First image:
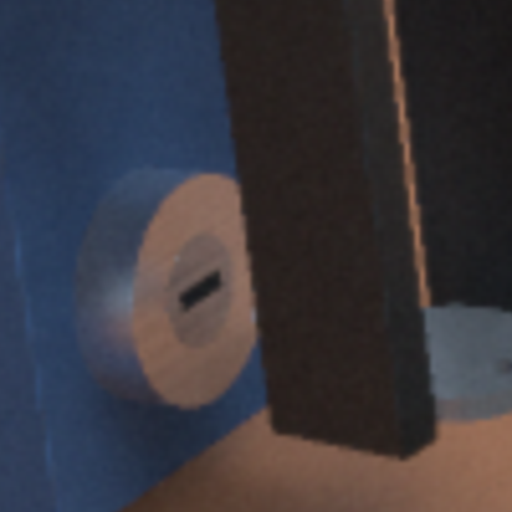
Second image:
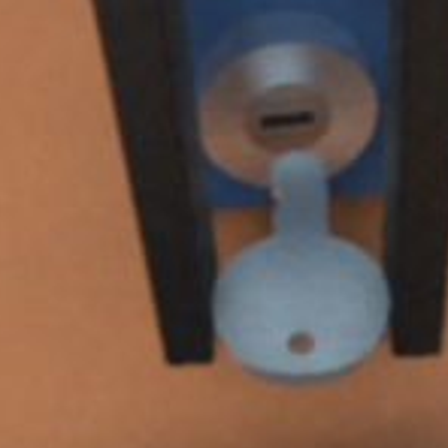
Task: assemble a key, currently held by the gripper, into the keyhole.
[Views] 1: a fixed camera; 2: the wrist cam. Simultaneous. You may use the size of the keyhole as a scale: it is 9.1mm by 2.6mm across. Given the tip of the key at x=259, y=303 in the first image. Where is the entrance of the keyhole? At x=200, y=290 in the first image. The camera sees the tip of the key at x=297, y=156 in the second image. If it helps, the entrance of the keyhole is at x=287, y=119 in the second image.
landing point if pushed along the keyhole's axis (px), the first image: x=204, y=296
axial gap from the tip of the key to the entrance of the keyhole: 8 mm
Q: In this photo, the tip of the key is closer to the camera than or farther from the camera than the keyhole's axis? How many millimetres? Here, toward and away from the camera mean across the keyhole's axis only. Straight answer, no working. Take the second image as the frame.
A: 1 mm farther
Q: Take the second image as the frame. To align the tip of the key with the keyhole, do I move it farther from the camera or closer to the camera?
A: closer
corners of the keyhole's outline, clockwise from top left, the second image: x=260, y=116, x=314, y=110, x=314, y=122, x=261, y=128
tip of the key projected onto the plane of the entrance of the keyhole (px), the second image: x=292, y=124
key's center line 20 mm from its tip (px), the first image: x=383, y=342
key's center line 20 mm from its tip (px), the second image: x=299, y=250
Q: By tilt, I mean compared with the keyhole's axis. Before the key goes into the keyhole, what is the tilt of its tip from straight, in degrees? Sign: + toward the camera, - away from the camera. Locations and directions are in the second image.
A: +5.3°
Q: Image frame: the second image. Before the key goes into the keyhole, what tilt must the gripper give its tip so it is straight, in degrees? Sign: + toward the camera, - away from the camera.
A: -5.3°
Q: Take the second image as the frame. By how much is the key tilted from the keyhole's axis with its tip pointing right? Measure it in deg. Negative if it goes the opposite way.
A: 6.3
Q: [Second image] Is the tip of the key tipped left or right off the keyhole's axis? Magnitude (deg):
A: 6.3° right
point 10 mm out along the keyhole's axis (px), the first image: x=265, y=298
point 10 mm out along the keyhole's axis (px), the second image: x=294, y=157
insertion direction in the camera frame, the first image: [-0.83, -0.07, 0.55]
